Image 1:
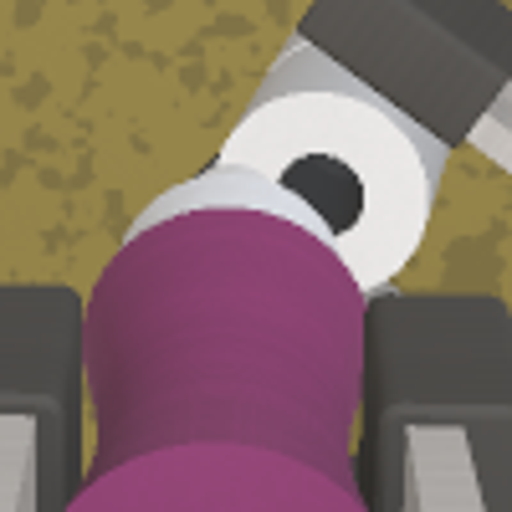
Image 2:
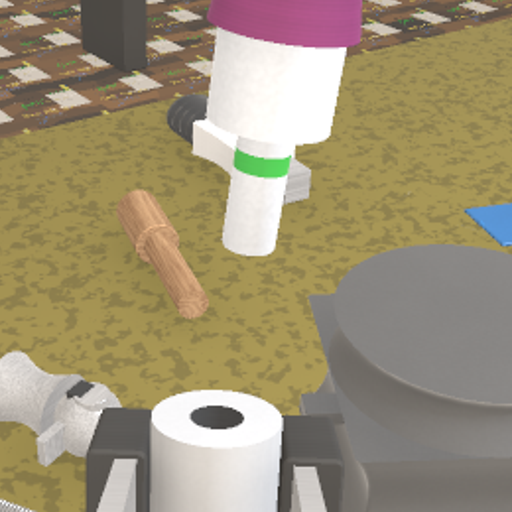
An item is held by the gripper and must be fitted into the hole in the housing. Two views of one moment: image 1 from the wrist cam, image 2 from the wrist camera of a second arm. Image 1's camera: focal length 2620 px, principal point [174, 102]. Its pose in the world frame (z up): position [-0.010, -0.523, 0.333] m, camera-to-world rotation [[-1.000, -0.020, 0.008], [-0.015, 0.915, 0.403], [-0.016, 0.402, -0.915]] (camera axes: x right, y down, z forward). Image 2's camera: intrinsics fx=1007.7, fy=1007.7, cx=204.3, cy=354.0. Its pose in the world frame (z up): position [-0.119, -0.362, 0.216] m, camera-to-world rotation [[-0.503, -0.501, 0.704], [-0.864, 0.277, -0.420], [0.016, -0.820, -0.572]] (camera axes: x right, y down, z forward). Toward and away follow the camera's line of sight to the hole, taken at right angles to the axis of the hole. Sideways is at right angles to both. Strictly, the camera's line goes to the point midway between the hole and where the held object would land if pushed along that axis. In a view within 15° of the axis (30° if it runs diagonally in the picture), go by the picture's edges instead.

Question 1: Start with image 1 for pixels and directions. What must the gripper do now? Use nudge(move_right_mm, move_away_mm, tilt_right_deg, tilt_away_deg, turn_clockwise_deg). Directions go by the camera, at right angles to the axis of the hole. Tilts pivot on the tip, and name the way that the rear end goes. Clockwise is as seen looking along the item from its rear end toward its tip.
nudge(6.1, 4.4, -8, 5, 0)
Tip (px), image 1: [232, 208]
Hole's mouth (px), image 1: [320, 196]
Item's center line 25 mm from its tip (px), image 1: [227, 318]
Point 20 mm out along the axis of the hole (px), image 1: [285, 272]
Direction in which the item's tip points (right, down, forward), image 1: [0.03, -0.27, 0.96]
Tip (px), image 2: [247, 245]
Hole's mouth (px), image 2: [216, 417]
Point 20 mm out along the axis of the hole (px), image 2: [222, 286]
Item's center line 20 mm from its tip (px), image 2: [270, 107]
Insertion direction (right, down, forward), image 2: [-0.03, 0.92, 0.38]
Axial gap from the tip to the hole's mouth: 24 mm
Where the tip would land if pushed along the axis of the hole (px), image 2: [240, 398]
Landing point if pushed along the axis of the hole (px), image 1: [279, 122]
